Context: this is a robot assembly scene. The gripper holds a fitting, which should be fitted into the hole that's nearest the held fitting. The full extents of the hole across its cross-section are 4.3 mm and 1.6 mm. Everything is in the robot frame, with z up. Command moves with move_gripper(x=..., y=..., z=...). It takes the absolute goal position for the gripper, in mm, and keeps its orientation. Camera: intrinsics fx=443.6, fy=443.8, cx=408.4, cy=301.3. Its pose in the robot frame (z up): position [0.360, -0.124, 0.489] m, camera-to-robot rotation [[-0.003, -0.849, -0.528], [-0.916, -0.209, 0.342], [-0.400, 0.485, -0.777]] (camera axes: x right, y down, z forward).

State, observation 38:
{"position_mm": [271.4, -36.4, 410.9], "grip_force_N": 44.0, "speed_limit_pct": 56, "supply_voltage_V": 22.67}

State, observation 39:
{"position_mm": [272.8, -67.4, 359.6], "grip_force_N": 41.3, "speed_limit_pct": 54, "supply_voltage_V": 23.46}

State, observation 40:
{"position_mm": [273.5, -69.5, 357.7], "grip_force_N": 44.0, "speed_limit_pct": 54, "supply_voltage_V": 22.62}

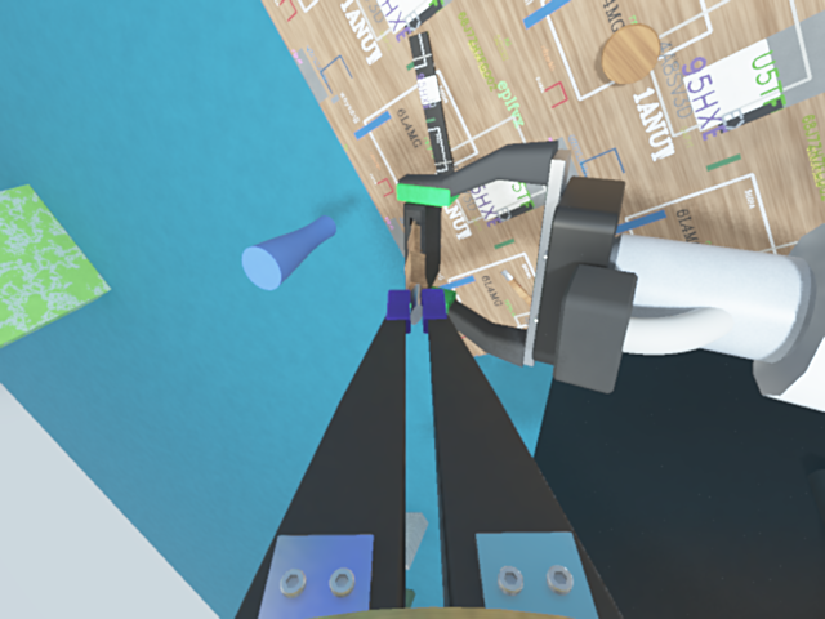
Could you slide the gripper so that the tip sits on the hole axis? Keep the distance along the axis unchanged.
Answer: move_gripper(x=274.3, y=-68.1, z=357.9)
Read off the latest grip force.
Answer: 44.0 N
